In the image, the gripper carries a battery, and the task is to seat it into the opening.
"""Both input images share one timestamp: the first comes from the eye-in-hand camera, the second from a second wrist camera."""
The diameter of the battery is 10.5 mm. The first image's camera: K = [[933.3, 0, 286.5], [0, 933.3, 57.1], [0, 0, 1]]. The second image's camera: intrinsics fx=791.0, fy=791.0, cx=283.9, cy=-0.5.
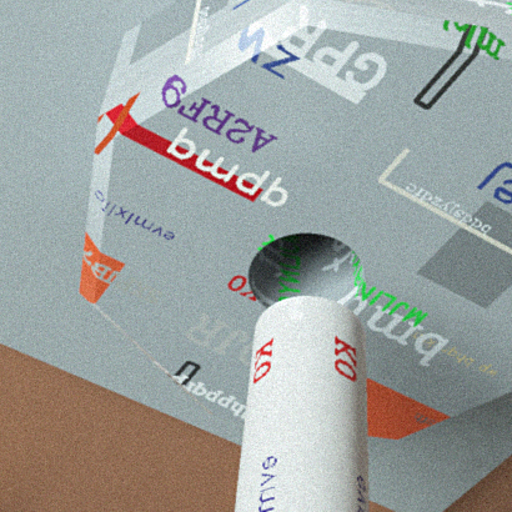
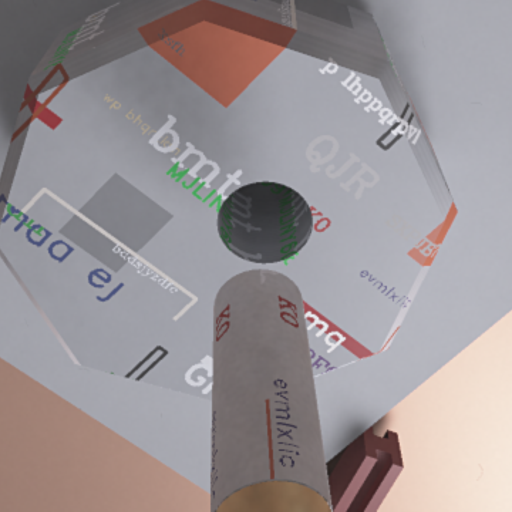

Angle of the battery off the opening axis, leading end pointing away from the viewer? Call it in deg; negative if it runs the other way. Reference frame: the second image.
0
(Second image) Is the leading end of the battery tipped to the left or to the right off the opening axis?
Left
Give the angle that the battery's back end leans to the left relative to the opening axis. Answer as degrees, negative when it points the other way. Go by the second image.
-3
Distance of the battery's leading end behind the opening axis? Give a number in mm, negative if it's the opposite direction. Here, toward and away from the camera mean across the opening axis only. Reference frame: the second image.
3.5
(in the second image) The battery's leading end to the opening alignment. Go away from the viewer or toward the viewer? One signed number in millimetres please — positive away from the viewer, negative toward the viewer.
-3.5
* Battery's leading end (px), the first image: (310, 333)
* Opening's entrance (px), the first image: (306, 277)
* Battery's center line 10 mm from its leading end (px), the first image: (306, 422)
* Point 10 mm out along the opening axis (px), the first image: (307, 349)
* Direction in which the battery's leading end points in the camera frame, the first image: [0.06, -0.52, 0.85]
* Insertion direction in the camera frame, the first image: [0.00, -0.51, 0.86]
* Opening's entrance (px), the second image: (264, 223)
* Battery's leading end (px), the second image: (258, 304)
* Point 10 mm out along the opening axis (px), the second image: (264, 273)
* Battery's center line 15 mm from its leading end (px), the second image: (264, 407)
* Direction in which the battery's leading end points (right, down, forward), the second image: [-0.07, -0.32, 0.94]
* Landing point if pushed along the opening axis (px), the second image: (259, 245)
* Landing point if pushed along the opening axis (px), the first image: (308, 252)
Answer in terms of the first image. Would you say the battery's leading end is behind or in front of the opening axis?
In front
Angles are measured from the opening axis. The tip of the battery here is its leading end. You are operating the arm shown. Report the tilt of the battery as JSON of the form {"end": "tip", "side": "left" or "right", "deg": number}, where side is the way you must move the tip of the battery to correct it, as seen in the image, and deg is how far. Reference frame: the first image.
{"end": "tip", "side": "left", "deg": 3}
